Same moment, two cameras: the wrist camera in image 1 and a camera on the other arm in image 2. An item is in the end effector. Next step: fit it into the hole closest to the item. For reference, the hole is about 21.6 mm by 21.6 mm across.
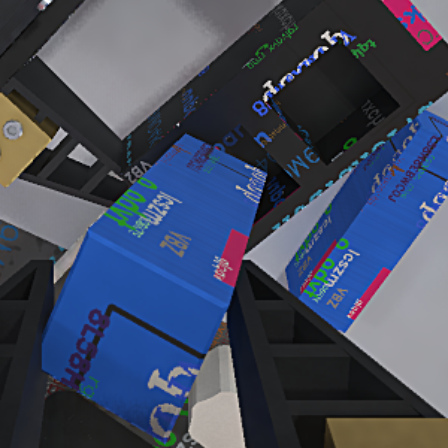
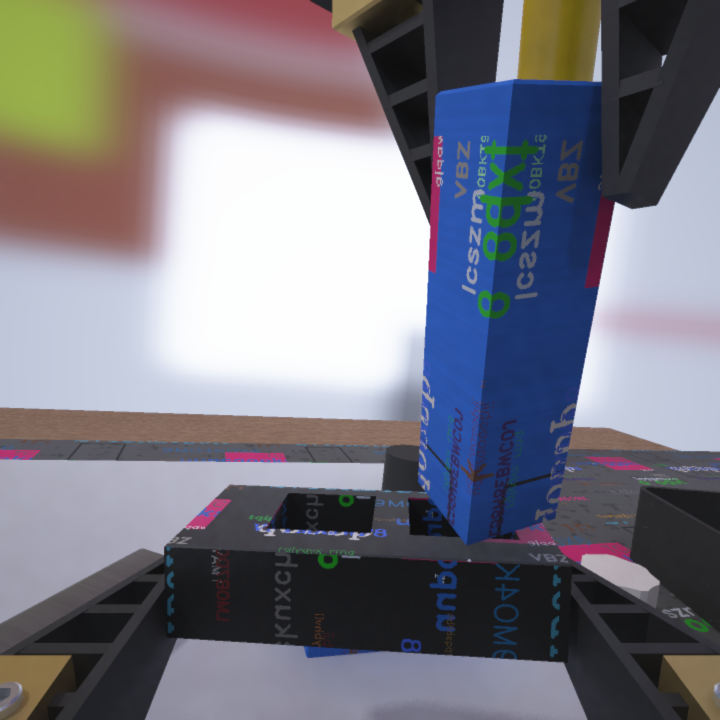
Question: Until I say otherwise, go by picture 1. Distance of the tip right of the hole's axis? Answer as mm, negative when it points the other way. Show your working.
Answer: Tip at (208, 192), hole at (235, 184)
Gap along the axis ≈ 5.5 mm
Pushed straight in, it lands at (206, 180)
Its miss has a component of 27.5 px left
Scale that way ≈ 4.33 px/mm
Offset = 27.5 / 4.33 = 6.4 mm
=> -6.4

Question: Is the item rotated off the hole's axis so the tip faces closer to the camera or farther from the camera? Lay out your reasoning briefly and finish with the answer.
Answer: Tip at (208, 192)
50 mm back along its center line: (164, 268)
If it were straight, that would be at (238, 347)
The difference has a component of 80.0 px closer to the camera
At about 5.48 px/mm, that's 80.0 / 5.48 = 14.6 mm
Its rear end leans asin(14.6 / 50) = 17° that way, so its tip points farther from the camera
=> farther

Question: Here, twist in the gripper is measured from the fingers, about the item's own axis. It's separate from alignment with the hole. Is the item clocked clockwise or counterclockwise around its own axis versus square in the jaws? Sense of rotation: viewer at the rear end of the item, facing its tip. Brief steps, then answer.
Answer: Across its tip, its midline runs from (170, 173) to (246, 211)
Square in the fingers, that would run from (167, 189) to (250, 194)
So it's rolled about 24° clockwise
=> clockwise

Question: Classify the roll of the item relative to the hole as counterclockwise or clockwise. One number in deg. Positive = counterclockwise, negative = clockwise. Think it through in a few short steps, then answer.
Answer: Across its tip, its midline runs from (170, 173) to (246, 211)
Matched to the hole, that would run from (181, 159) to (236, 225)
So it's rolled about 25° counterclockwise
=> 25

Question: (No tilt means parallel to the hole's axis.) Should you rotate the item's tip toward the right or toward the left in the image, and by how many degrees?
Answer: Toward the left, 10°

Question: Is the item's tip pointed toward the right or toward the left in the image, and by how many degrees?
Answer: Toward the right, 10°

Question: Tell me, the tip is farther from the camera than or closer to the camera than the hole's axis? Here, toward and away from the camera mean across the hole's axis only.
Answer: closer

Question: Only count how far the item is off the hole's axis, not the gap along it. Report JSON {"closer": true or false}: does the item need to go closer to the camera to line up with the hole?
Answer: {"closer": false}

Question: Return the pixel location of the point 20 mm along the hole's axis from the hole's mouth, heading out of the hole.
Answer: (248, 231)

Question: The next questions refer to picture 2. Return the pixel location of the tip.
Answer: (482, 501)

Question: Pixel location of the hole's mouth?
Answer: (458, 516)

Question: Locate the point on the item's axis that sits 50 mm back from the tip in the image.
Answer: (510, 260)

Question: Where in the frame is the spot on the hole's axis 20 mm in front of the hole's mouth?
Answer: (460, 426)

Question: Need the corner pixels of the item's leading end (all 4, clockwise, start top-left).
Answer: (421, 484), (495, 466), (550, 519), (467, 545)

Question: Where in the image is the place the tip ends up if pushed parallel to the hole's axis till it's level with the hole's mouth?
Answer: (482, 527)

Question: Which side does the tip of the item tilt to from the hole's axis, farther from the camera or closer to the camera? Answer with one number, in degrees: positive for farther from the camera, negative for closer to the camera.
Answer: 20
